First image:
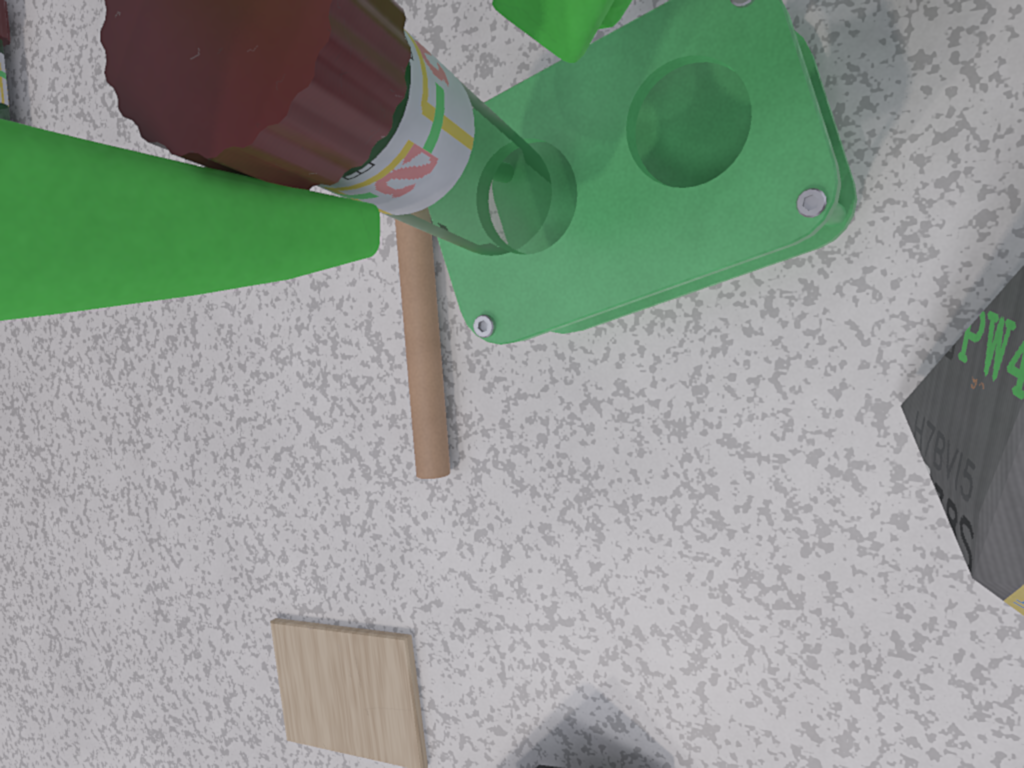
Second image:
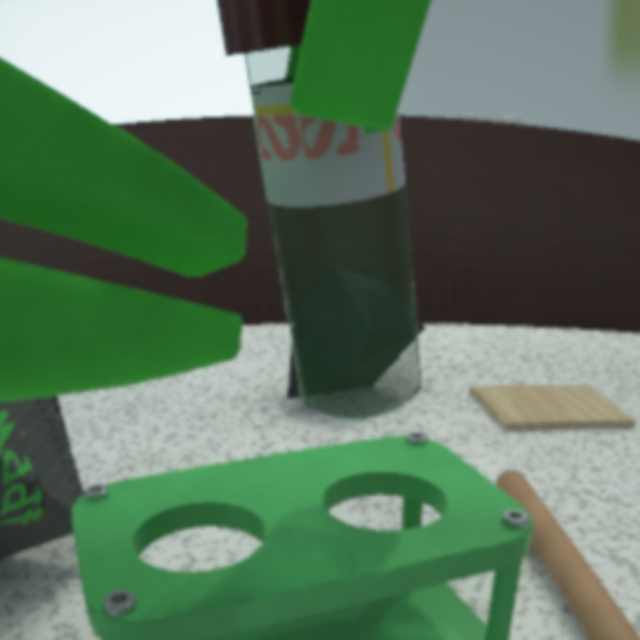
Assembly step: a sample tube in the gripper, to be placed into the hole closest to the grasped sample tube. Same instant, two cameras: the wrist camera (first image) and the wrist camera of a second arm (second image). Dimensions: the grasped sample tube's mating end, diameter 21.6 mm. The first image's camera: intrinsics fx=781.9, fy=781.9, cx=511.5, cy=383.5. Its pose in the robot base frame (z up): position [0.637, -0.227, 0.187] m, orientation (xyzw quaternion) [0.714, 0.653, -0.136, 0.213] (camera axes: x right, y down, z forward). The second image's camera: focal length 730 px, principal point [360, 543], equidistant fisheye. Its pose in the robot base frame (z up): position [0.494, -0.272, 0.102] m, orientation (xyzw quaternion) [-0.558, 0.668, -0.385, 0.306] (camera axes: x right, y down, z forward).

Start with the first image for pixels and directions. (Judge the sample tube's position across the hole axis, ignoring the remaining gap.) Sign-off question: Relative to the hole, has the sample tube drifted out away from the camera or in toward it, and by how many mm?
In toward the camera, 5.2 mm

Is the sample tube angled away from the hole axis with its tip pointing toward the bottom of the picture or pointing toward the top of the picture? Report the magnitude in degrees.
Down, 9.5°

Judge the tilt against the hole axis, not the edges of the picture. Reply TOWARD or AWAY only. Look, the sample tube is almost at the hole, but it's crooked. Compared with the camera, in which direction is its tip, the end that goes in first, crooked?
AWAY

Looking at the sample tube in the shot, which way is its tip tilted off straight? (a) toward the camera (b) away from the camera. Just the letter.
b

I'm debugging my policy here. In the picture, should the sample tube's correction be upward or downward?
Upward

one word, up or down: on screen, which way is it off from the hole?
down
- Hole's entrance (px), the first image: [525, 197]
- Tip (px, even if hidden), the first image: [496, 197]
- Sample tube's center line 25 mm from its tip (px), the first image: [438, 159]
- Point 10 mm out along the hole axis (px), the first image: [501, 193]
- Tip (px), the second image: [361, 391]
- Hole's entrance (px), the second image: [385, 498]
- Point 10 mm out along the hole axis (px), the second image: [387, 450]
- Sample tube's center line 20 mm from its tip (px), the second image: [348, 286]
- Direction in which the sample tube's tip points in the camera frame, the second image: [0.11, 0.76, 0.64]
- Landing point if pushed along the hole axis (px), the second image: [359, 494]
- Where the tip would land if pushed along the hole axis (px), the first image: [546, 205]

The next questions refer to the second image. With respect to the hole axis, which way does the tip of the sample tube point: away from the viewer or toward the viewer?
Away

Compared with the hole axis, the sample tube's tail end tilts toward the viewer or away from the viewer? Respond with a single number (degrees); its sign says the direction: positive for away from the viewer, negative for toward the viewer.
-9.0
